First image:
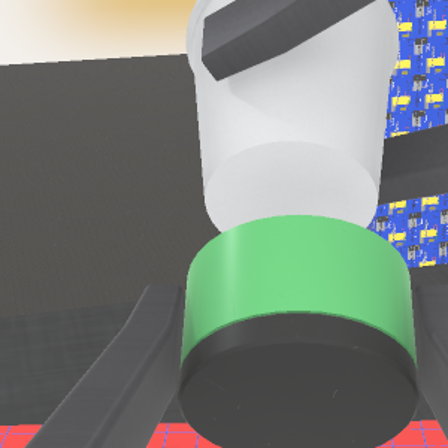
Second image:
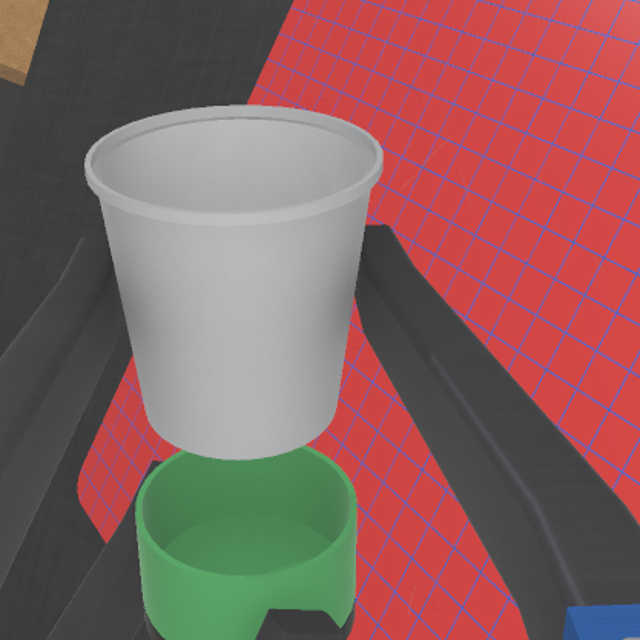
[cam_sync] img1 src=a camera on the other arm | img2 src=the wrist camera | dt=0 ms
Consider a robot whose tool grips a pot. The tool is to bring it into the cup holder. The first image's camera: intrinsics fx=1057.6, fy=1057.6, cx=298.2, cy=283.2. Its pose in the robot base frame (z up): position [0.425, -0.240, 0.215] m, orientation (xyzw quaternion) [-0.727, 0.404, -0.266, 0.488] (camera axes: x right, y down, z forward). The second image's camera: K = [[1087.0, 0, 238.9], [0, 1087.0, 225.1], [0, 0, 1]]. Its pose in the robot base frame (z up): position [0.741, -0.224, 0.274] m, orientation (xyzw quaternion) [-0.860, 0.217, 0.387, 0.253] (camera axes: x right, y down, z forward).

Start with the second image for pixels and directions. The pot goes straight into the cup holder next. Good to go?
Yes. It's lined up and straight, so slide it straight in.
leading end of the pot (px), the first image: [291, 202]
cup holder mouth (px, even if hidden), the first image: [298, 287]
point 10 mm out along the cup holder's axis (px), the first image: [298, 248]
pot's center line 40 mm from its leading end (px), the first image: [292, 75]
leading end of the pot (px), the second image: [241, 401]
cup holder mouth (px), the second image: [246, 501]
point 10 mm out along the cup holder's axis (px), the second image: [244, 460]
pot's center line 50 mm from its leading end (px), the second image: [233, 159]
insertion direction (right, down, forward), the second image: [0.03, 0.91, 0.42]
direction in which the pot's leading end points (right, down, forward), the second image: [0.03, 0.91, 0.42]
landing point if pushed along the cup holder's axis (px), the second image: [244, 496]
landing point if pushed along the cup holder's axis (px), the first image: [290, 288]
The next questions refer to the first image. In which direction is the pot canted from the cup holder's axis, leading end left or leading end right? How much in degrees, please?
0 degrees
